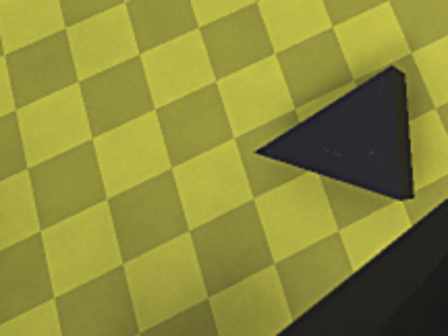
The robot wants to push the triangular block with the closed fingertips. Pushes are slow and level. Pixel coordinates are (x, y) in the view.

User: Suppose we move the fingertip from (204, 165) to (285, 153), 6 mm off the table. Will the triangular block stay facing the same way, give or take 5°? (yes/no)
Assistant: yes

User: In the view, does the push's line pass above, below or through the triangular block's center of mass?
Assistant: Through it

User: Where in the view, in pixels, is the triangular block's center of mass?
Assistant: (358, 139)

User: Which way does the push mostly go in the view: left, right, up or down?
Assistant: right
